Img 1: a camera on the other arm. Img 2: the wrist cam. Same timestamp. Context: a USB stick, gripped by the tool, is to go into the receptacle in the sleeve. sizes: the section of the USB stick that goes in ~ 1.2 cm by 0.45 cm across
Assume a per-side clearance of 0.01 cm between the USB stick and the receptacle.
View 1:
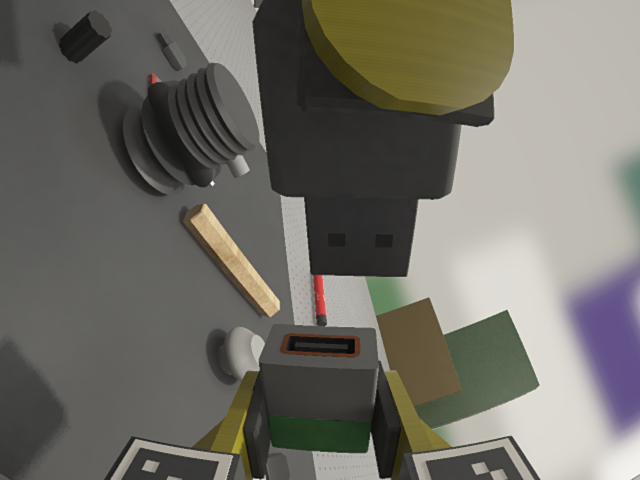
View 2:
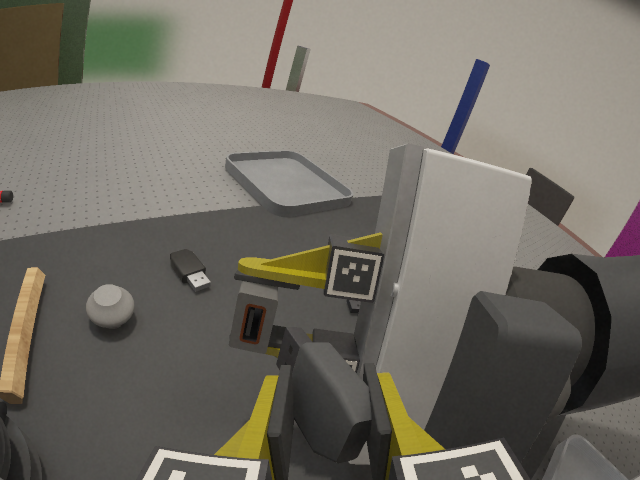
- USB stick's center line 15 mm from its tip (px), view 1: (361,154)

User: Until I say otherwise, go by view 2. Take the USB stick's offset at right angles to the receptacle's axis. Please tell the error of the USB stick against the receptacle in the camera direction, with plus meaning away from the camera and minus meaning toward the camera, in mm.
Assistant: -4.3 mm

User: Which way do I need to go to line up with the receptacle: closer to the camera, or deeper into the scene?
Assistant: Deeper into the scene.
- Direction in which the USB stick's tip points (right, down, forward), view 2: [-0.43, -0.29, 0.86]
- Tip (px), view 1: (359,265)
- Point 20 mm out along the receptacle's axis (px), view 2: (247,358)
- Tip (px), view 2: (288,346)
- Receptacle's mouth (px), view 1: (320,345)
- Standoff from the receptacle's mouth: 19.5 mm

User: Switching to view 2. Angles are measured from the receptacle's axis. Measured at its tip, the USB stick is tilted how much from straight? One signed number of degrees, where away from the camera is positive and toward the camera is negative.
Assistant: -3.5°

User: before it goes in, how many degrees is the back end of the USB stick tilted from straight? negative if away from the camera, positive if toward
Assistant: -3.5°
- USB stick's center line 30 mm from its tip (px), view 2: (343,425)

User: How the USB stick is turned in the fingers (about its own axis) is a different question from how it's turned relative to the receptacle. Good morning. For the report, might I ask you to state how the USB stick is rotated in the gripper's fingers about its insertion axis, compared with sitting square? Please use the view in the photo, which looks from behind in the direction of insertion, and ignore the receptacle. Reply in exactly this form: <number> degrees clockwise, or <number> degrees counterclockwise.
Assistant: 18.6 degrees clockwise

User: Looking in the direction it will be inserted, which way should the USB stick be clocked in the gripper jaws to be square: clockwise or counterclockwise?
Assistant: Counterclockwise

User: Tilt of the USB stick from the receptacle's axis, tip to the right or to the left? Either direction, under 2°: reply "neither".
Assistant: Left
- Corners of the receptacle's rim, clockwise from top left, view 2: (248,306), (263,309), (256,342), (241,339)
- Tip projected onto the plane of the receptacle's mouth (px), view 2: (286,314)
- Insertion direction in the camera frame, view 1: [0.01, 0.95, 0.31]
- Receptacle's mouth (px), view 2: (252,324)
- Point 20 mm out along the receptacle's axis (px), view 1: (319,238)
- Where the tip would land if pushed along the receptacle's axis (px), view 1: (353,382)
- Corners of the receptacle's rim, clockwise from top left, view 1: (289,335), (355,338), (354,354), (284,350)
